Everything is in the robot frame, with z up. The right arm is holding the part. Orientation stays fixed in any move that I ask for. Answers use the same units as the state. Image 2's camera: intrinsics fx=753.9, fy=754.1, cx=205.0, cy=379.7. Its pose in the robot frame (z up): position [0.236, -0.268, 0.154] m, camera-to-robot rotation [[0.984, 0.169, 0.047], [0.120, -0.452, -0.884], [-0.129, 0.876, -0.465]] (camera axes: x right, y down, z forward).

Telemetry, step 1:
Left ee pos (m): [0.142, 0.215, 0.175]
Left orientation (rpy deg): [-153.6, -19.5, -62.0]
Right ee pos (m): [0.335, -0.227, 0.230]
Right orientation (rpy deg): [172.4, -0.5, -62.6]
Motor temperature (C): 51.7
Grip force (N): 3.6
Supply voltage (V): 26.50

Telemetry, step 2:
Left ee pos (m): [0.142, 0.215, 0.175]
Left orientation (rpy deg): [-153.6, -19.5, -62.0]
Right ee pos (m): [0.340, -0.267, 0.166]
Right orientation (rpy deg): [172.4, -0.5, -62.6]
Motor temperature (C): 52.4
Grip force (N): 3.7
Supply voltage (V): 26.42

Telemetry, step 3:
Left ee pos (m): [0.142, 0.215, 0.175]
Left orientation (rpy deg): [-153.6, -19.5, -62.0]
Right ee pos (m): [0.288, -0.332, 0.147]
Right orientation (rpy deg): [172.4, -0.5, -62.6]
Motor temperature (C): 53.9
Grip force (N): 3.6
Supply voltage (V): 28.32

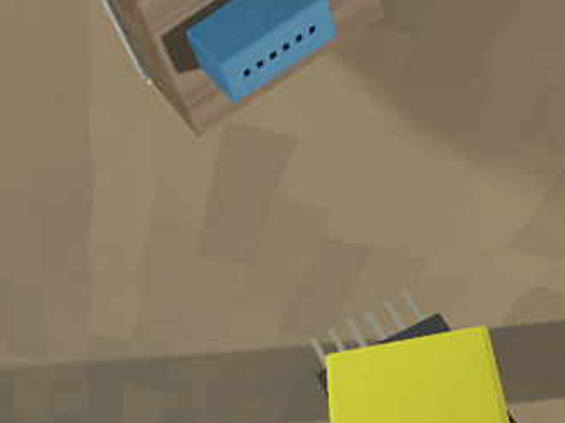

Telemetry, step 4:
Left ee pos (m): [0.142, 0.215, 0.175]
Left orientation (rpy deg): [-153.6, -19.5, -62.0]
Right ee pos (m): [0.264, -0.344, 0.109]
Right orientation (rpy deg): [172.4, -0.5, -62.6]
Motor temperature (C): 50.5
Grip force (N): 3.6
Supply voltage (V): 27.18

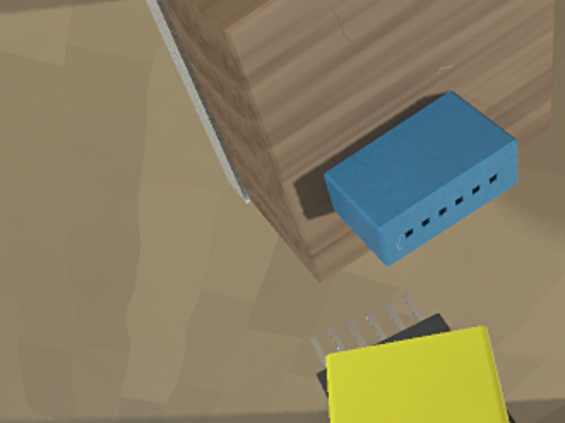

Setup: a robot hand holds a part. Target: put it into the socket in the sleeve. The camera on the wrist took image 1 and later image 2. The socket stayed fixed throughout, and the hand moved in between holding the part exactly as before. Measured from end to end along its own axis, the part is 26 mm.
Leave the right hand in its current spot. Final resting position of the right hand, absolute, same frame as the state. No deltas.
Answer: [0.264, -0.344, 0.109]
